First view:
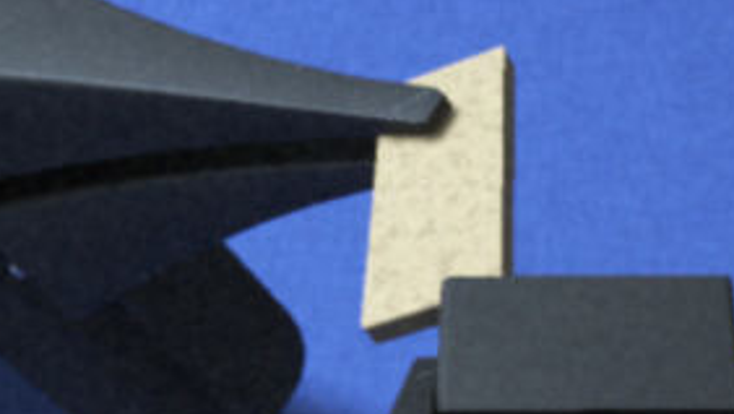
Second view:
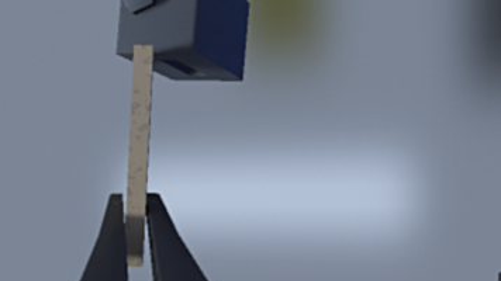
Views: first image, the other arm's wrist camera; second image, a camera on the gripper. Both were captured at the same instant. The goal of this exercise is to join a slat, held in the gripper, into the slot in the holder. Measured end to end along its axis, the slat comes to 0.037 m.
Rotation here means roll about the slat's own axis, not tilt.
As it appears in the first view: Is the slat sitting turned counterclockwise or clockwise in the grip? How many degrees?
clockwise, 4°

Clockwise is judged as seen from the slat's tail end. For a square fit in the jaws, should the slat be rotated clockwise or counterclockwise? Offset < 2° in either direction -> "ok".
clockwise

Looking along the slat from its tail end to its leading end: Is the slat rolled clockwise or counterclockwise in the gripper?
counterclockwise

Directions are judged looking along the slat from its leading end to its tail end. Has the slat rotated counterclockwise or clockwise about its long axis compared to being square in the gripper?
clockwise
